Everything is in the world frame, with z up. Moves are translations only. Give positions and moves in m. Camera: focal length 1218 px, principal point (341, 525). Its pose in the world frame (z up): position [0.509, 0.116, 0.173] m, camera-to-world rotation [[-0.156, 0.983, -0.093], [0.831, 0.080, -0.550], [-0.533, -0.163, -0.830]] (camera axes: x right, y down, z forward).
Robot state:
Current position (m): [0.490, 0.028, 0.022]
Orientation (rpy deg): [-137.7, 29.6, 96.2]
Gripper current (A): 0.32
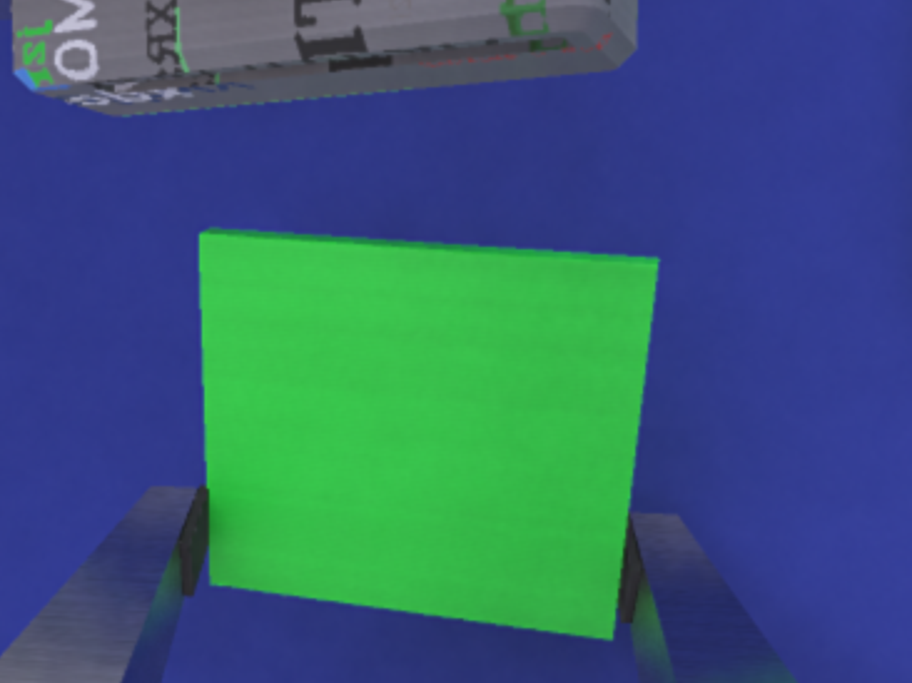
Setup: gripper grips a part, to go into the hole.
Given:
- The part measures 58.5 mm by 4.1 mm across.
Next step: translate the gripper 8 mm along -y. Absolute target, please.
[0.490, 0.020, 0.022]
